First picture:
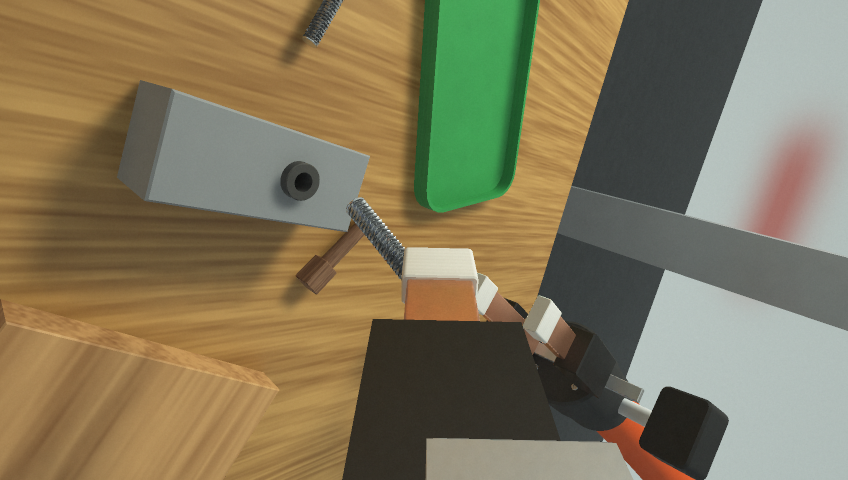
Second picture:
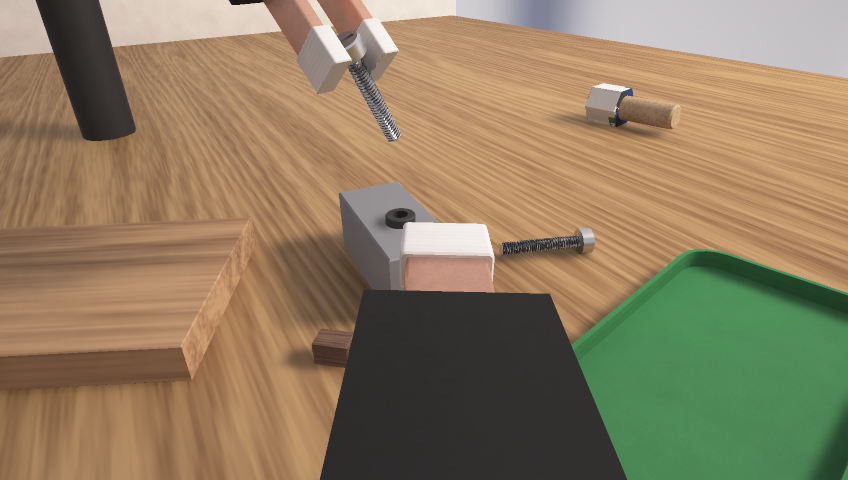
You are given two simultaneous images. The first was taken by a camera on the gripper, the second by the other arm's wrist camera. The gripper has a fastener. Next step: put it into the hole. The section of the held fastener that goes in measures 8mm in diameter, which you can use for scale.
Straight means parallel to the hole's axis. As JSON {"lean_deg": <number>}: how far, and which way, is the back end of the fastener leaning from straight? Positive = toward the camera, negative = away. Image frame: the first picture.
{"lean_deg": -16}

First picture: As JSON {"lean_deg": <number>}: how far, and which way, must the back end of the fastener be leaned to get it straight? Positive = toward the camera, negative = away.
{"lean_deg": 16}

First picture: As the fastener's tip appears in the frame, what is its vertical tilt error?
Tip tilted up

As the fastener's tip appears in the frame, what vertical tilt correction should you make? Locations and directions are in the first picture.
Tip tilted down

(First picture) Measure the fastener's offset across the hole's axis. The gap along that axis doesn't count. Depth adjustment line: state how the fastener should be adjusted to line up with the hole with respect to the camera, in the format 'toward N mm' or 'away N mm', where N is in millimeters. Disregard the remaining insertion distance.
away 4.7 mm

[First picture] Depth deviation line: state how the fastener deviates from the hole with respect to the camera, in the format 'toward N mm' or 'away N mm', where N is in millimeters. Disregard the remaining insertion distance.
toward 4.7 mm

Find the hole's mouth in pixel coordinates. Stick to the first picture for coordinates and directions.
(303, 182)

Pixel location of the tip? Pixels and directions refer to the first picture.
(354, 204)

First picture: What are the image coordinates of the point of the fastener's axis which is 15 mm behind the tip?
(379, 234)

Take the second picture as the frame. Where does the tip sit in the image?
(394, 137)

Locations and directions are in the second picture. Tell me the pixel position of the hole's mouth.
(400, 214)

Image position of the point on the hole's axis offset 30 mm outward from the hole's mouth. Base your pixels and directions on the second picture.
(397, 161)

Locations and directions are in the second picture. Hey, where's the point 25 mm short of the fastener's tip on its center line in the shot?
(373, 98)

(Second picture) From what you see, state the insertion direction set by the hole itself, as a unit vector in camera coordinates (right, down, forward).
[0.03, 0.88, 0.48]

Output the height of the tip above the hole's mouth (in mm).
41.2

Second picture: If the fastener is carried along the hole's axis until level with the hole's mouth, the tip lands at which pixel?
(398, 210)

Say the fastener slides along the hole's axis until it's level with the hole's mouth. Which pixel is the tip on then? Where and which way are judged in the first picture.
(294, 178)
